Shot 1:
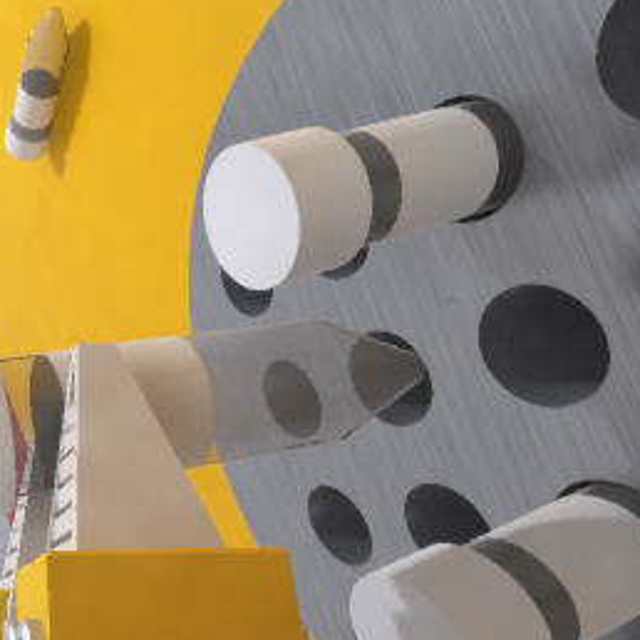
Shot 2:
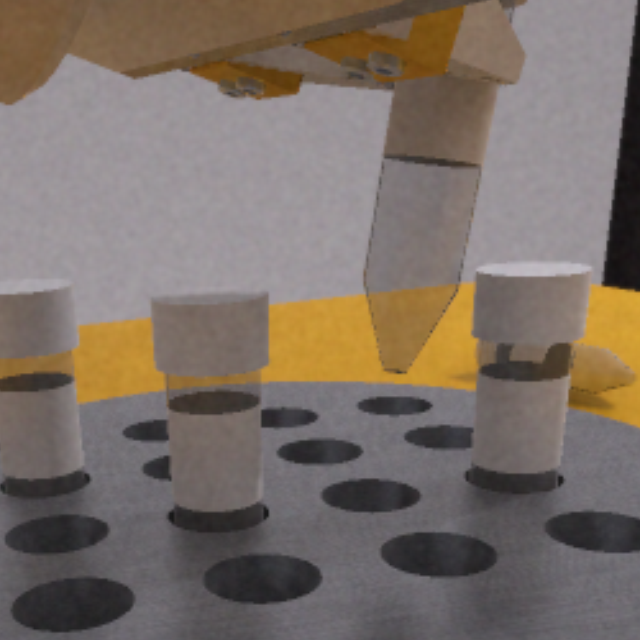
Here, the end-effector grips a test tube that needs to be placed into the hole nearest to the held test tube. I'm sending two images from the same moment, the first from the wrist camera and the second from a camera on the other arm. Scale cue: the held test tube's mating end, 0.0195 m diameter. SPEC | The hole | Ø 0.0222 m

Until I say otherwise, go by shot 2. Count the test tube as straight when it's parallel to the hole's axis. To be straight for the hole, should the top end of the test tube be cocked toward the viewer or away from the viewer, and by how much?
Toward the viewer, 5°
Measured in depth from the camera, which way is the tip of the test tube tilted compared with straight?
Toward the camera
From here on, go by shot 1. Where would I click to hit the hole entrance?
(538, 346)
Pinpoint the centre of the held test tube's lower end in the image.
(412, 367)
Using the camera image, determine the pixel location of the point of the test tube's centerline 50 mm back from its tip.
(124, 410)
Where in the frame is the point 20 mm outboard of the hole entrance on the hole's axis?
(452, 379)
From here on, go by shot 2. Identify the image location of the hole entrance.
(370, 495)
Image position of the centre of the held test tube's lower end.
(394, 371)
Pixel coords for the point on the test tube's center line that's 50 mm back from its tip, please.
(441, 111)
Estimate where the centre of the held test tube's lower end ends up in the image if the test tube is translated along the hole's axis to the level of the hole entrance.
(389, 494)
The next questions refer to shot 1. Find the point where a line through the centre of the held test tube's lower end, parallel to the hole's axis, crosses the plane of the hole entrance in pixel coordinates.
(535, 322)
